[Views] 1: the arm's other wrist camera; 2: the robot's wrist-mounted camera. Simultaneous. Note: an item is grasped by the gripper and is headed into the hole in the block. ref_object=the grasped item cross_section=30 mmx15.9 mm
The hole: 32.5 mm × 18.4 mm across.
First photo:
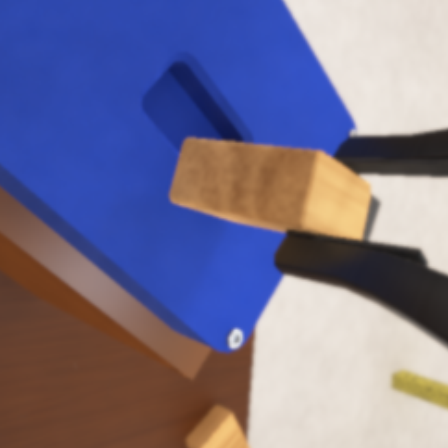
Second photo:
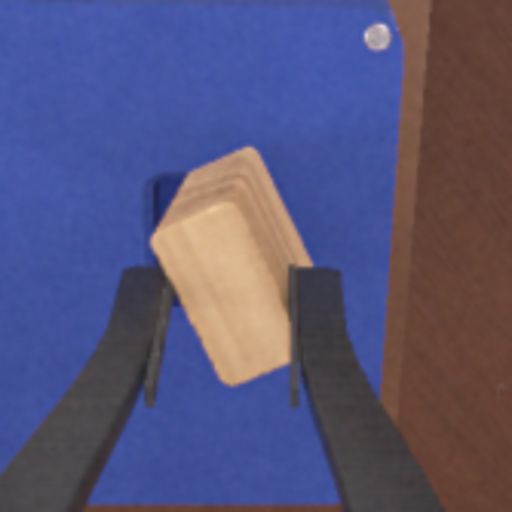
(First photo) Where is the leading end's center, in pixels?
(213, 183)
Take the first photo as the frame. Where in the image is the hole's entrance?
(201, 125)
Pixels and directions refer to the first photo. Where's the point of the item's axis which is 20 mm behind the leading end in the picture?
(279, 193)
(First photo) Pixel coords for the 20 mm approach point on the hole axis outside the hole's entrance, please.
(253, 121)
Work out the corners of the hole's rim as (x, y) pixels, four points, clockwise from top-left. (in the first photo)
(184, 53), (252, 143), (218, 191), (140, 102)
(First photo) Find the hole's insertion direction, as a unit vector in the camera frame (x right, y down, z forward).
[-0.69, -0.03, 0.72]
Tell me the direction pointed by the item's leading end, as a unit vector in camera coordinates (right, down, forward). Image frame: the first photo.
[-0.82, -0.11, 0.56]
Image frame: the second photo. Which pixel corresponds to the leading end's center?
(250, 224)
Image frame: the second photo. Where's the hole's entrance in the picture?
(197, 248)
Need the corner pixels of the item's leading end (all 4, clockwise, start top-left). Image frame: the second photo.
(186, 176), (252, 146), (313, 271), (248, 299)
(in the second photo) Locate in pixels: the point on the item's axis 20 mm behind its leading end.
(239, 261)
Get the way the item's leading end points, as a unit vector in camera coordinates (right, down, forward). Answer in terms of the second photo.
[0.03, -0.18, 0.98]
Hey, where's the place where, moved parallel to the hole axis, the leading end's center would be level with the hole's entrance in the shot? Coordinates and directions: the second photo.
(251, 209)
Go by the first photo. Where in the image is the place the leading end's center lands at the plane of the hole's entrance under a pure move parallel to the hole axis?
(199, 182)
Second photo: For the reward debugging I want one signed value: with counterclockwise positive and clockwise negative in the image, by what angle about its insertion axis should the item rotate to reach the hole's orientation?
-27°
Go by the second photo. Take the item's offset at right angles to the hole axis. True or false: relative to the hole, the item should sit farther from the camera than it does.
True
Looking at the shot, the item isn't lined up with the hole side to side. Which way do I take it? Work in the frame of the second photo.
Left
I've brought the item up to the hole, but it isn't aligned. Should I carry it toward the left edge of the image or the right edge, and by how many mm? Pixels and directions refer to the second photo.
The left edge, 10.4 mm
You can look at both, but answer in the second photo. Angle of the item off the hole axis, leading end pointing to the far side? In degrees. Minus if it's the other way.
11
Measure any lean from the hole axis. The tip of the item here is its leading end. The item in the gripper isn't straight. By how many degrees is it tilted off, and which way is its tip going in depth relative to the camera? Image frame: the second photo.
11°, tip away from the camera
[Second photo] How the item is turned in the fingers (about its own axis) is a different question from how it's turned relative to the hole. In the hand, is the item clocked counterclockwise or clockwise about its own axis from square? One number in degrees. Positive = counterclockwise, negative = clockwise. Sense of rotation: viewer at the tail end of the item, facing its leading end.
26
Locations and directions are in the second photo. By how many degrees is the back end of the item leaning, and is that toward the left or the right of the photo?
5°, toward the left.
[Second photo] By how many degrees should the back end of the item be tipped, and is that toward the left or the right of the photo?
5°, toward the right.
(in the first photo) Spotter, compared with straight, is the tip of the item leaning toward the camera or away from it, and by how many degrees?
Toward the camera, 11°
